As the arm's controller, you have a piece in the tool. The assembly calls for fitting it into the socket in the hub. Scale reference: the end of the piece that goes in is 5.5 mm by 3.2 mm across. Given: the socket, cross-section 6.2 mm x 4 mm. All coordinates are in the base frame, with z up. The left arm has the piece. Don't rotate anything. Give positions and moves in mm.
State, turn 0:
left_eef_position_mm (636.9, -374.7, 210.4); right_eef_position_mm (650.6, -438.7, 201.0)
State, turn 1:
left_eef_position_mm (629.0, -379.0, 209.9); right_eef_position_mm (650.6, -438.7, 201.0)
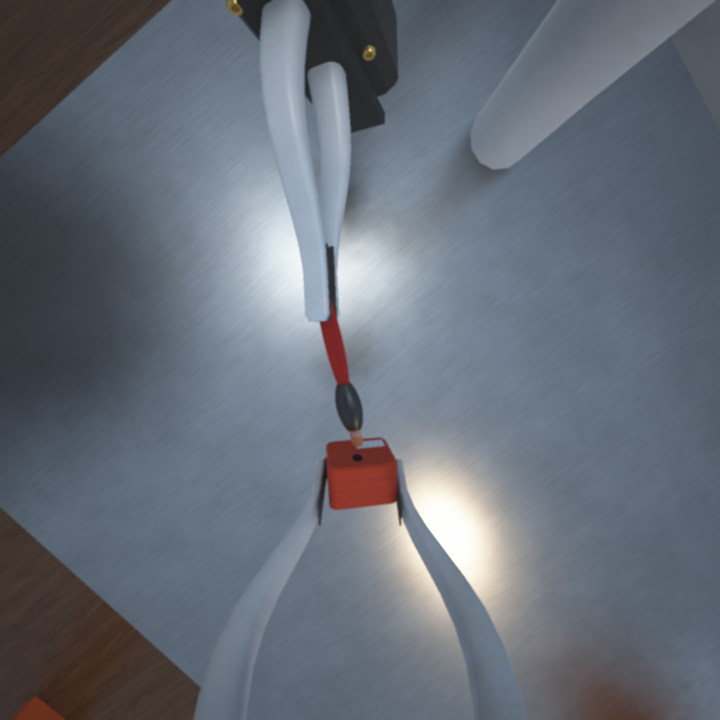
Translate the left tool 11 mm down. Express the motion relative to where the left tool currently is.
(0.0, 0.0, -11.0)
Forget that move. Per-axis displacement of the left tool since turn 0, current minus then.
(-7.9, -4.3, -0.5)
